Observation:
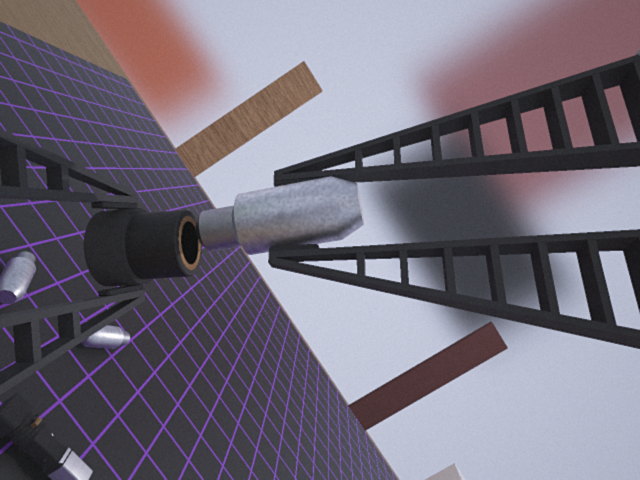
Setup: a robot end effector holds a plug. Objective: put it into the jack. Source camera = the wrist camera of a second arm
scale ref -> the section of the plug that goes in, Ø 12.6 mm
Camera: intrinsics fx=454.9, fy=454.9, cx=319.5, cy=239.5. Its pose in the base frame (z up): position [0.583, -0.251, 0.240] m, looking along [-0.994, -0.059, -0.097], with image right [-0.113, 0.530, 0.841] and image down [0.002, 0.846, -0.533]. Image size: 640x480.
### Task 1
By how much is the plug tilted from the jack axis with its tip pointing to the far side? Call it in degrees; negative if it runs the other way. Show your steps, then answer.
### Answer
If it were straight, the plug would be seen about 69° from end-on
It's seen about 67° from end-on
Its rear end leans 69 - 67 = 2° to the near side, so its tip points to the far side
Answer: 2
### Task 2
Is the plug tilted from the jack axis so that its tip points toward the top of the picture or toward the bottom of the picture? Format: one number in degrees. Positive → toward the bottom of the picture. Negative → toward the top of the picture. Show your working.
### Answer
Tip at (202, 232)
30 mm back along its center line: (296, 215)
If it were straight, that would be at (298, 225)
The difference has a component of 9.7 px toward the top of the picture
At about 3.35 px/mm, that's 9.7 / 3.35 = 2.9 mm
Its rear end leans asin(2.9 / 30) = 6° that way, so its tip points toward the bottom of the picture
Answer: 6
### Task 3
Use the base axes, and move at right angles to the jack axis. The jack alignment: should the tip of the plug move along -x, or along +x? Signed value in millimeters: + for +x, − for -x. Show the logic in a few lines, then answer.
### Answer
Move toward the bottom of the picture ≈ 3.0 mm, along [-0.03, 0.88, -0.47]
Move to the far side ≈ -2.8 mm, along [-1.00, -0.03, 0.01]
x: 3.0 × -0.03 + -2.8 × -1.0 = 2.7 mm
Answer: 2.7
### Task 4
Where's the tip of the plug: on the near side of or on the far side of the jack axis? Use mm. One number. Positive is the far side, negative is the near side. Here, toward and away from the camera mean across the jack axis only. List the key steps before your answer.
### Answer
Tip at (202, 232), jack at (190, 242)
Gap along the axis ≈ 3.0 mm
Pushed straight in, it lands at (192, 232)
Its miss has a component of 3.6 px to the far side
Scale that way ≈ 1.29 px/mm
Offset = 3.6 / 1.29 = 2.8 mm
Answer: 2.8
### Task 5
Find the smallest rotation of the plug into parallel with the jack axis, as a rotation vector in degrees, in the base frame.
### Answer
[-5, -2, 1]
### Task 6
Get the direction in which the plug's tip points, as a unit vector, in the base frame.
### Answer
[-0.04, -0.39, -0.92]
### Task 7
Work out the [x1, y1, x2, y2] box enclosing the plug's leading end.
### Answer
[195, 218, 208, 246]
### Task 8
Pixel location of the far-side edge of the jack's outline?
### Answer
(198, 242)
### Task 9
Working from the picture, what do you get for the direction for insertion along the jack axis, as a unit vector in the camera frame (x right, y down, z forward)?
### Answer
[-0.99, 0.07, 0.11]
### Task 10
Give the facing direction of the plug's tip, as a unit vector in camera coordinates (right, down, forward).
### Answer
[-0.98, 0.16, 0.15]
